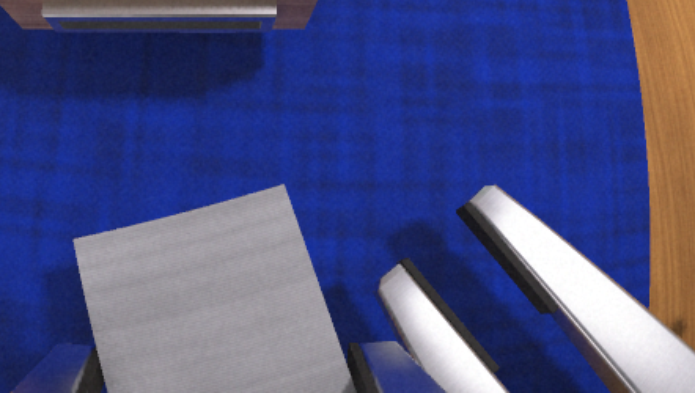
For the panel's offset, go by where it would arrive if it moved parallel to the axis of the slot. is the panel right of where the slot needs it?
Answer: yes
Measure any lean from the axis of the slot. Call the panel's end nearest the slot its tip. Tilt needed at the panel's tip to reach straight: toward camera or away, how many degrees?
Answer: Toward, 16°
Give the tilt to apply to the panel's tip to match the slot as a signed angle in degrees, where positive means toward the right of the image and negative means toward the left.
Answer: +14°
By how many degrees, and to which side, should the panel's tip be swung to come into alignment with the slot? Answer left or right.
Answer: 14 degrees, right
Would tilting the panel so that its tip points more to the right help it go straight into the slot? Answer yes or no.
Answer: yes
